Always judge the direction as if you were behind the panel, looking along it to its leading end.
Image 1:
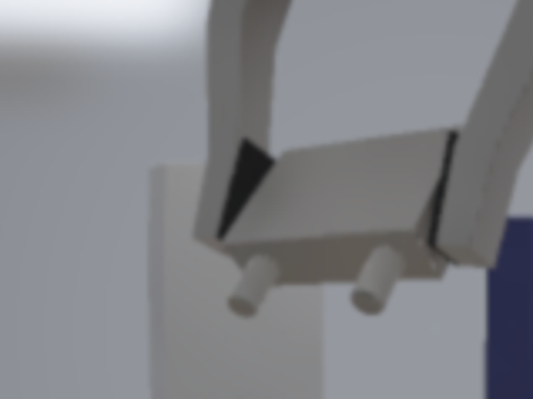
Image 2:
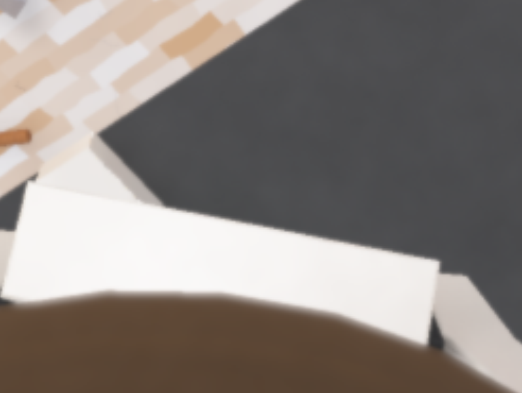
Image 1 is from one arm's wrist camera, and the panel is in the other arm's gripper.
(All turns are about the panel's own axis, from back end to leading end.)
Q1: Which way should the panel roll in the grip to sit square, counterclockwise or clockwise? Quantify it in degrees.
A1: Counterclockwise, 6 degrees
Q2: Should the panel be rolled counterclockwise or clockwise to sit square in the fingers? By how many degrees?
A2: Counterclockwise, 6 degrees
